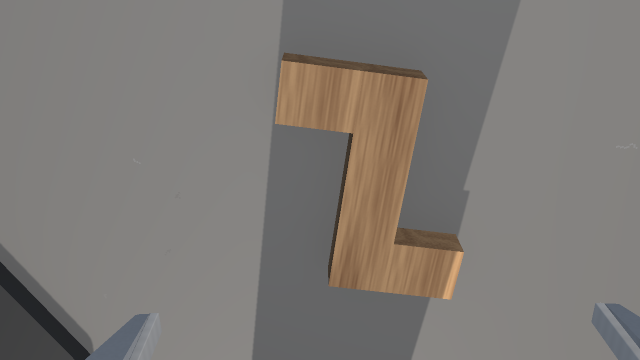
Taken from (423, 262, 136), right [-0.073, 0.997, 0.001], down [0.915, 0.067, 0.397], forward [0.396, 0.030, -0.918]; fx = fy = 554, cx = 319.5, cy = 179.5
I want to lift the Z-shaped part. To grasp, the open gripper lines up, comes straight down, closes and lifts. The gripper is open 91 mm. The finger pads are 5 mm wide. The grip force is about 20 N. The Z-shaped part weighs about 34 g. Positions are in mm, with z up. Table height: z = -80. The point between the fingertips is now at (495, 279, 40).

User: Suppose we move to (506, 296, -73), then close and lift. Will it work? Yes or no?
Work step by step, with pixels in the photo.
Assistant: Open fingertips: (277, 172) and (501, 166)
Their height above the table: 7 mm
Way in: clear.
The fingers overlap it by 8 mm from their tips.
Width at the pads: 25 mm
Once gripped, the pads press on it about 10° from head-on.
Weight: about 34 g
Center of mass: (372, 183), 6 mm horizontally from the middle of where it's gripped
The pads can hold that.
Answer: Yes
